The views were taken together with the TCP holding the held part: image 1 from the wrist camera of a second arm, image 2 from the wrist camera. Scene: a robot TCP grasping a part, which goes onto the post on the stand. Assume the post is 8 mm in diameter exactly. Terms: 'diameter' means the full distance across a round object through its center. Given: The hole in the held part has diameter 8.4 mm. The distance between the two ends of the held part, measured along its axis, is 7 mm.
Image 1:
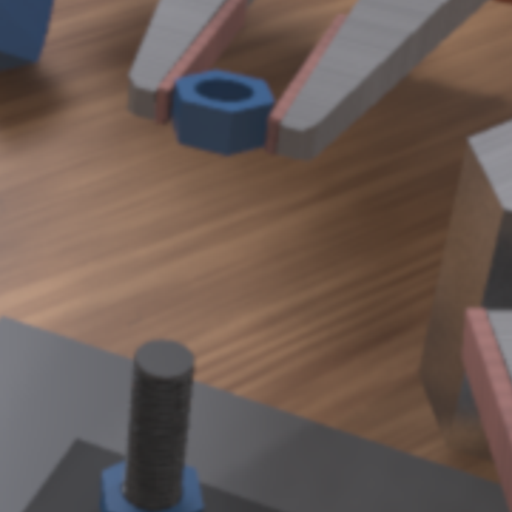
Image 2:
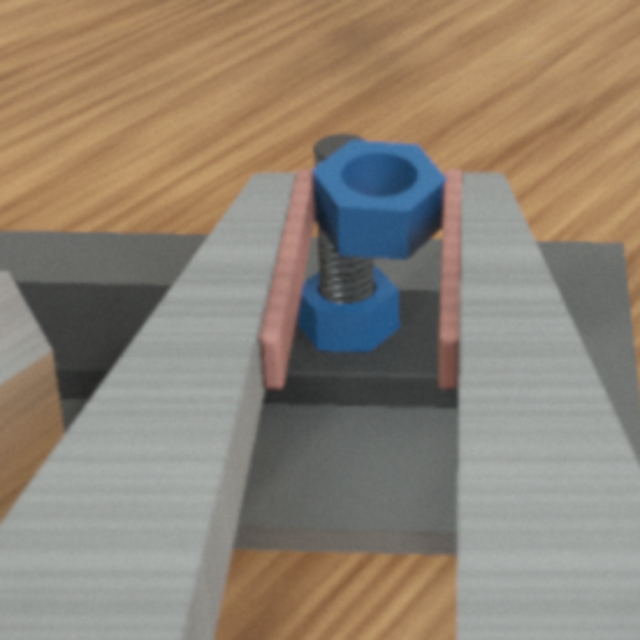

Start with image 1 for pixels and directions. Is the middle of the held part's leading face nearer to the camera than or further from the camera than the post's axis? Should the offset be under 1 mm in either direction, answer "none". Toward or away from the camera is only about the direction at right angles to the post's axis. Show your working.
Image 1: bottom at [219, 135], post at [164, 357]
Image 2: bottom at [378, 224], post at [341, 144]
Let g be the gap along the axis, d the offset away from image 1's camera, and s the offset to the right in image 1
s ≈ 4.2 mm
In image 1 it looks 31.7 mm out along the axis: 0.77 g + 0.64 d - 0.01 s = 31.7
In image 2 it looks -9.0 mm out along the axis: 0.9 g - 0.42 d - 0.09 s = -9.0
Solving: g = 8.7 mm, d = 39.1 mm
=> Further
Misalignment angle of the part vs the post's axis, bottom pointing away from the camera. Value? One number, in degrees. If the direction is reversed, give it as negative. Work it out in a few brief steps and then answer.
If it were straight, the part would be seen about 58° from end-on
It's seen about 66° from end-on
Its back end leans 66 - 58 = 8° further from the camera, so its bottom points nearer to the camera
=> -8
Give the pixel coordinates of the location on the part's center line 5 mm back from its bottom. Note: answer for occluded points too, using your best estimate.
[222, 102]
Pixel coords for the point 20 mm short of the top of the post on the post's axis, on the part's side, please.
[177, 227]
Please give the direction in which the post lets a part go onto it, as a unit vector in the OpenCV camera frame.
[-0.08, 0.79, 0.61]
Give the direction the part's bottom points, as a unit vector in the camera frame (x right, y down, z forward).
[-0.08, 0.87, 0.48]
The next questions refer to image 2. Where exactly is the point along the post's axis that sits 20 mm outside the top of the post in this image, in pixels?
[335, 7]
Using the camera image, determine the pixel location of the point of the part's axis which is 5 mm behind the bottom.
[379, 187]
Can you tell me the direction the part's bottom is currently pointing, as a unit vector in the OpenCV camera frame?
[-0.05, 0.83, 0.56]
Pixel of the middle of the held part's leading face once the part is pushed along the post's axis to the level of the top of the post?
[380, 292]
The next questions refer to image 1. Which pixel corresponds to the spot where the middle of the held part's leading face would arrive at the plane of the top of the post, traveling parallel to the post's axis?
[214, 187]
